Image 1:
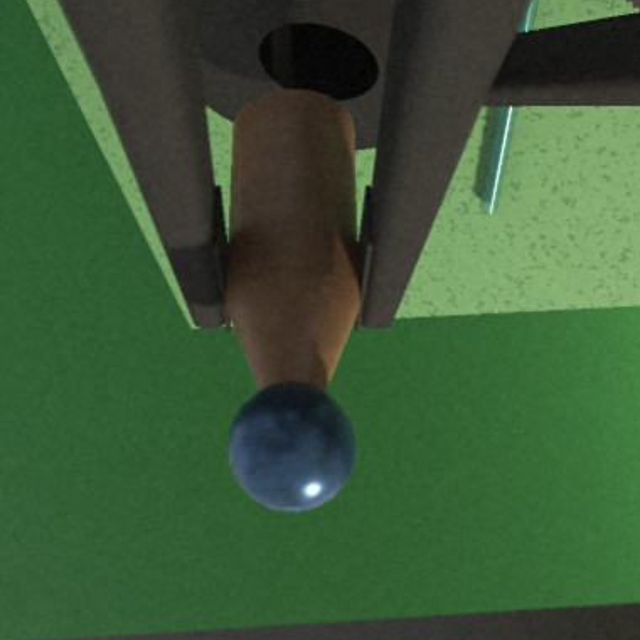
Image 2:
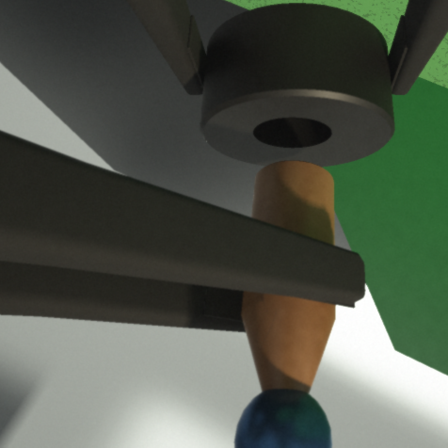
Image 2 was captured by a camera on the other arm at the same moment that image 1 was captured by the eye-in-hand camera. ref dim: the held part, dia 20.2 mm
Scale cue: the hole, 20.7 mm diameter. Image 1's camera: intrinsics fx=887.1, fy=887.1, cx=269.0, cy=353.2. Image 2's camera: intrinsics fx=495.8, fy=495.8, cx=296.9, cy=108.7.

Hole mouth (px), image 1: (318, 64)
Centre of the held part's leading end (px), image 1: (293, 129)
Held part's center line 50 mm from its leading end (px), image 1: (292, 408)
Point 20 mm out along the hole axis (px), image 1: (293, 167)
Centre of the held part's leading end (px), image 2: (294, 181)
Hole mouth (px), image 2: (292, 133)
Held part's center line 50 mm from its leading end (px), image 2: (284, 406)
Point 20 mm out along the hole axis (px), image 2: (292, 209)
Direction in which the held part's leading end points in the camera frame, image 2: [0.03, -0.77, 0.63]
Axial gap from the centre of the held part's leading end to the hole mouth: 12.2 mm
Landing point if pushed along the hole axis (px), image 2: (294, 136)
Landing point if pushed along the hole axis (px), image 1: (308, 67)

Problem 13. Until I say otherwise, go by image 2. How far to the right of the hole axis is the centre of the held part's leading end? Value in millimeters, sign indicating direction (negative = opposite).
0.5

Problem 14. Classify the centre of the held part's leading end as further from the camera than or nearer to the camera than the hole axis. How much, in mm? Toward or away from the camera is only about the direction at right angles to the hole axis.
Further, 2.1 mm

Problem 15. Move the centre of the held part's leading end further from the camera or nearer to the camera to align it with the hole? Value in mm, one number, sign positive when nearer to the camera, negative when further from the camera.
2.1

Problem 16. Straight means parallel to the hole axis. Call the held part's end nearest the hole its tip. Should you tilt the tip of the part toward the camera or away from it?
toward
